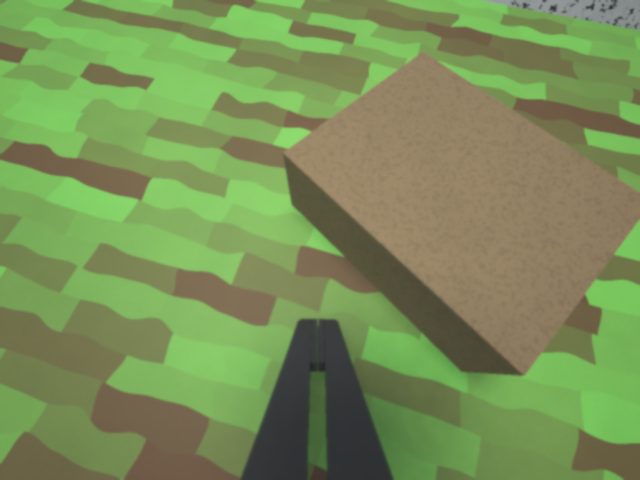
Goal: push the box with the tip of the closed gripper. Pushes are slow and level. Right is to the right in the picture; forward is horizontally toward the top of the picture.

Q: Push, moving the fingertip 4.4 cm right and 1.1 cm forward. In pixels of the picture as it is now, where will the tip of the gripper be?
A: (434, 291)

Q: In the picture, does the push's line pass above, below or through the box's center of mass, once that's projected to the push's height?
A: Below it

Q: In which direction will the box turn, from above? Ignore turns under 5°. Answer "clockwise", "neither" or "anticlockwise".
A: anticlockwise

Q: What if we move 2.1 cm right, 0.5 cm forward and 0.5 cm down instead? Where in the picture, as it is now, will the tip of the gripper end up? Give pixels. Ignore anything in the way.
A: (371, 310)

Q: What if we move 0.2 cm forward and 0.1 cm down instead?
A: (318, 316)

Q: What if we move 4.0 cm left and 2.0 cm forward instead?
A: (214, 269)

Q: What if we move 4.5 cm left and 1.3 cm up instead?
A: (176, 317)
